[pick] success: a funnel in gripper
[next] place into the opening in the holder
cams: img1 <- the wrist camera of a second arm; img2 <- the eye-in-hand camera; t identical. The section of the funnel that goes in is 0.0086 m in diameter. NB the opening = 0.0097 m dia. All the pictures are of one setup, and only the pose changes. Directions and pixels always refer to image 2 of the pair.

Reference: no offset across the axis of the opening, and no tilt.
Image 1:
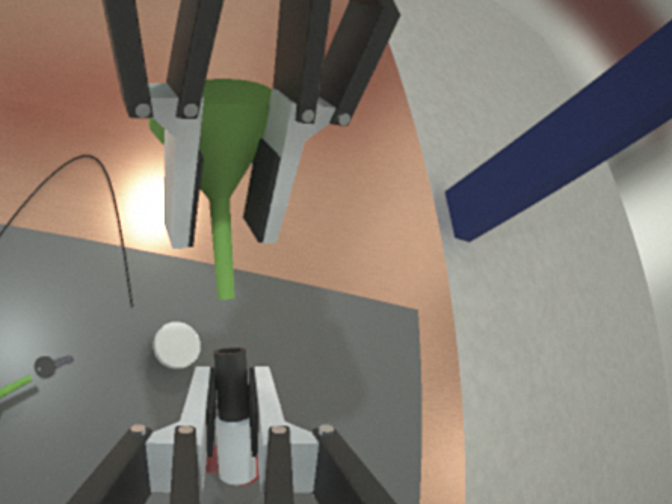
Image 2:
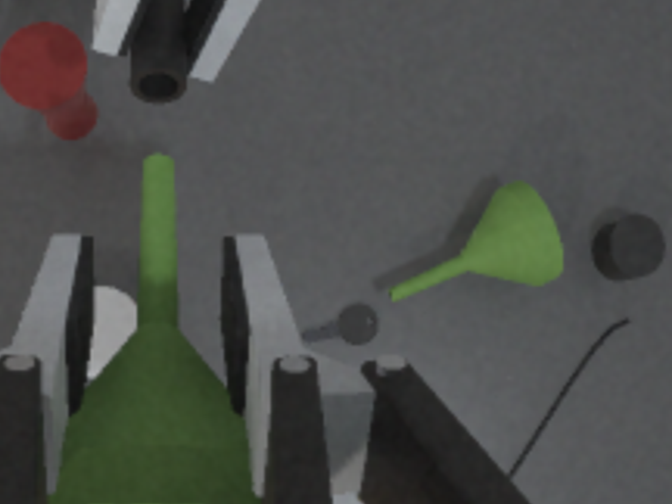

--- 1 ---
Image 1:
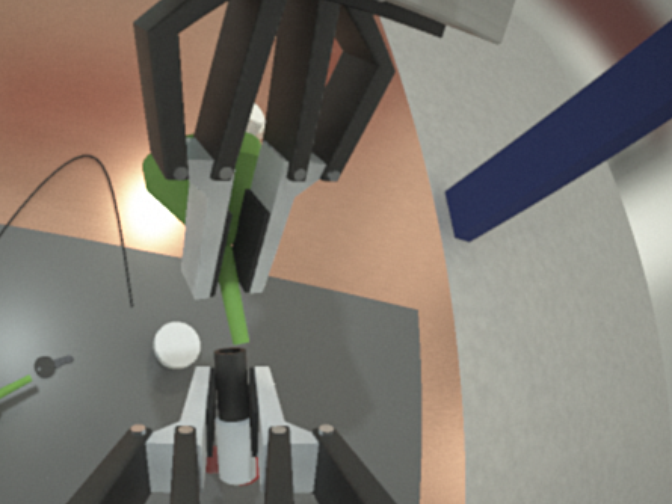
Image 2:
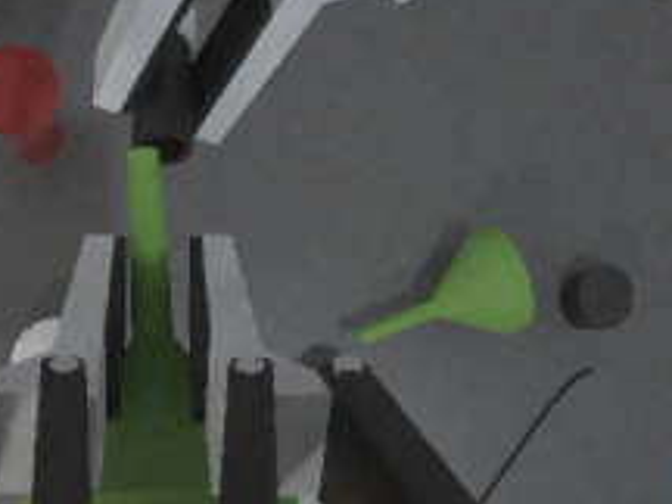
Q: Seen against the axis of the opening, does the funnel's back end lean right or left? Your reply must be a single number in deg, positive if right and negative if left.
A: 4
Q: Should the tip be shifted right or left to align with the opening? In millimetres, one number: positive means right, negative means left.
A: 4.4
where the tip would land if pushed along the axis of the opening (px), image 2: (142, 142)

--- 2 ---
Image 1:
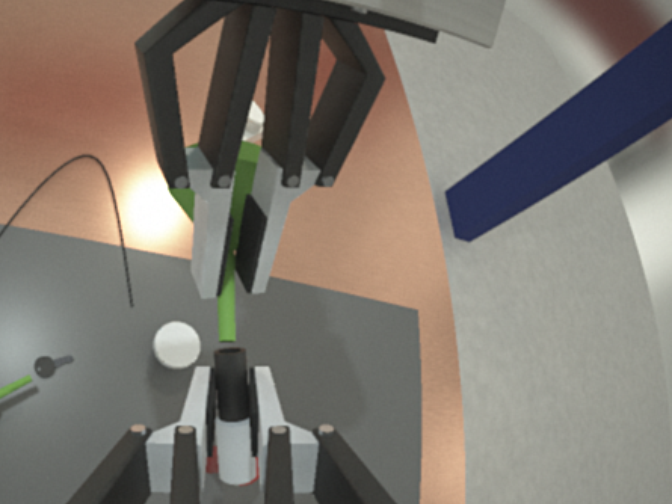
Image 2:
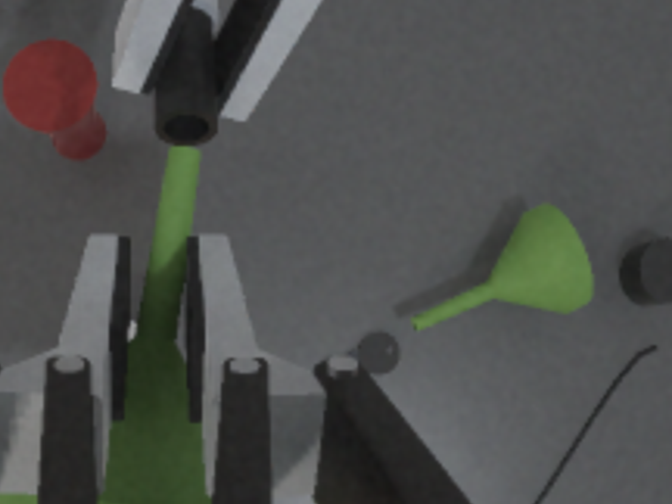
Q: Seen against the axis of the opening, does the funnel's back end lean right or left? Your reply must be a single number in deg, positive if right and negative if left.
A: -9
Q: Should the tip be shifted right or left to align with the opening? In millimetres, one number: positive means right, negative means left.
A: 0.4
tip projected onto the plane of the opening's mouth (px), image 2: (184, 138)

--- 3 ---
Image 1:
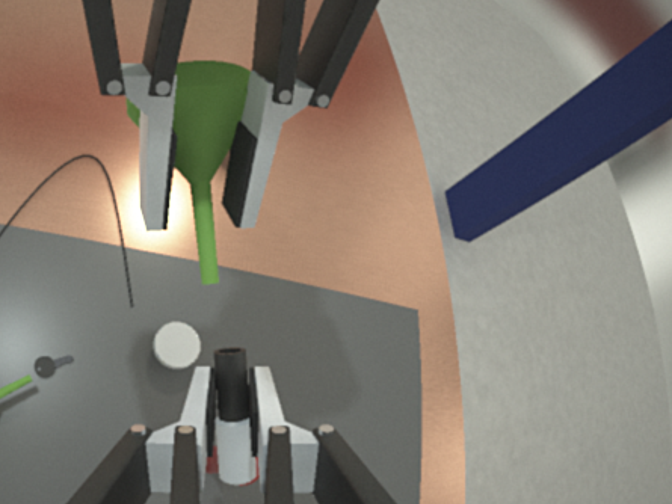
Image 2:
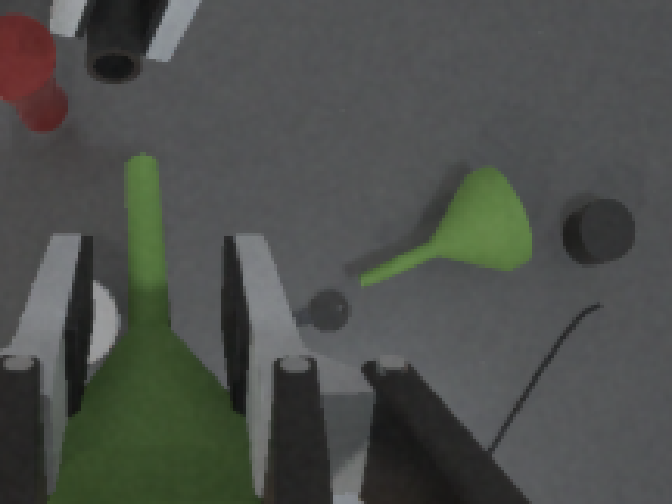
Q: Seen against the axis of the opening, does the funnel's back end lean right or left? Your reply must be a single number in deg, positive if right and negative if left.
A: 2
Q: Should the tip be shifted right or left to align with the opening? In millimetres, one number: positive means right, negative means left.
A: -6.4
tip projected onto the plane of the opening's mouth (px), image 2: (140, 64)

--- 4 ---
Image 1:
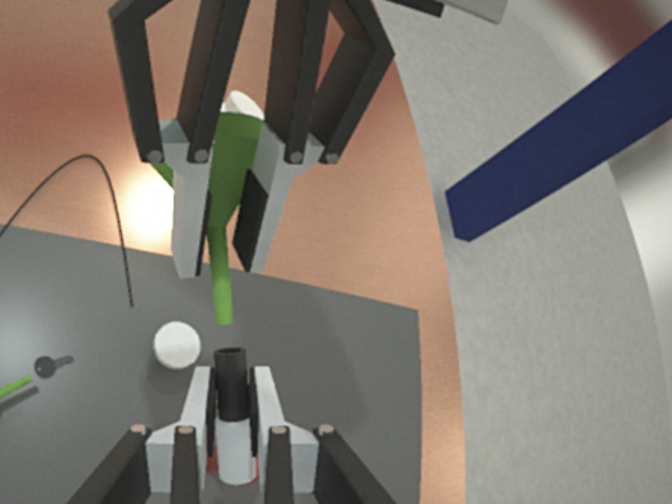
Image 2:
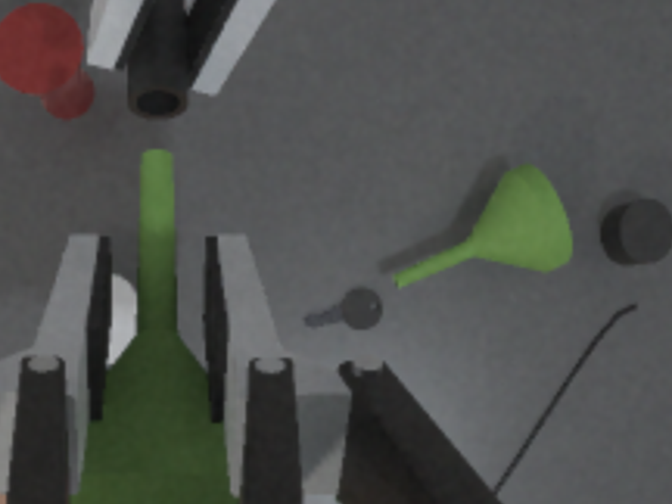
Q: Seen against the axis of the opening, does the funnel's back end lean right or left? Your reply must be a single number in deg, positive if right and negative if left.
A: 0
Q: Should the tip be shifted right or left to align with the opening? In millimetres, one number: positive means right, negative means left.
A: 0.3
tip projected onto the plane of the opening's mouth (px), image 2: (156, 115)
